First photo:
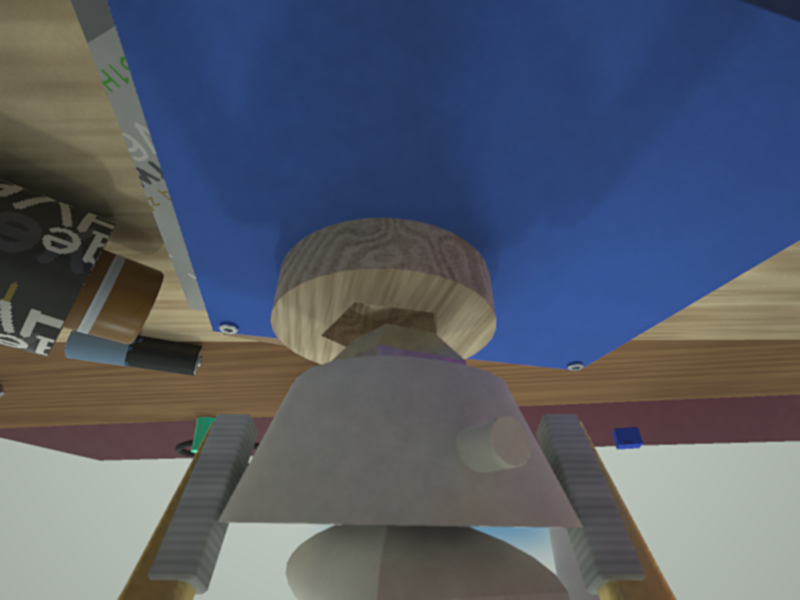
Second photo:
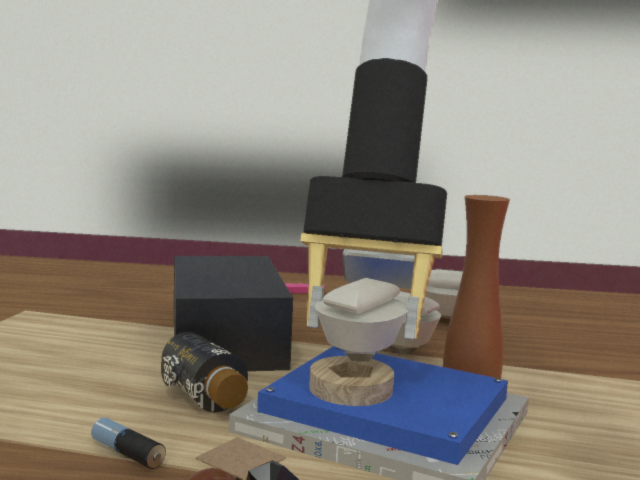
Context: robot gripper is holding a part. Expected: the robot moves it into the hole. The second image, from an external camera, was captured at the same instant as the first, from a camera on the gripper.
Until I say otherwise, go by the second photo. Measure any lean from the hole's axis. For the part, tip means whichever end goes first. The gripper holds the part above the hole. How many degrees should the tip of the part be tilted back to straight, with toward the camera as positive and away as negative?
+2°

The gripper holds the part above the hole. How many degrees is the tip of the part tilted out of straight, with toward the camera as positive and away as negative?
-2°

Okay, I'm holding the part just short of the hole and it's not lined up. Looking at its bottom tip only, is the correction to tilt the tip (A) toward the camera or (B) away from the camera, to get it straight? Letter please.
A

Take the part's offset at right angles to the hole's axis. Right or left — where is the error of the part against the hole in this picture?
Right

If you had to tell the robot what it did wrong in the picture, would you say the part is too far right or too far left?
I'd say it's too far right.

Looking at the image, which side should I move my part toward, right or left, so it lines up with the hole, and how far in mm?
Left, 4.4 mm

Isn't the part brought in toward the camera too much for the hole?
No

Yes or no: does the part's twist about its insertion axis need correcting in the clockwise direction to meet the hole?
No
